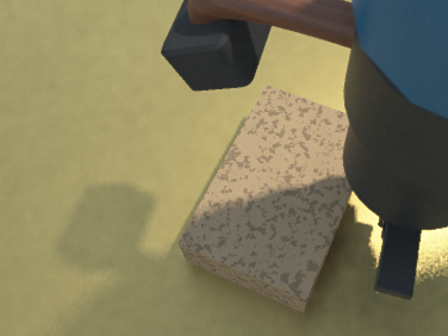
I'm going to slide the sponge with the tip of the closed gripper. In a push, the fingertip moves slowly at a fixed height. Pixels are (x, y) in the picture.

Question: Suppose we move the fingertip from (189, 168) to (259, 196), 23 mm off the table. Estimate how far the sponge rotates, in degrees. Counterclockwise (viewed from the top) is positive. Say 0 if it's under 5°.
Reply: 13
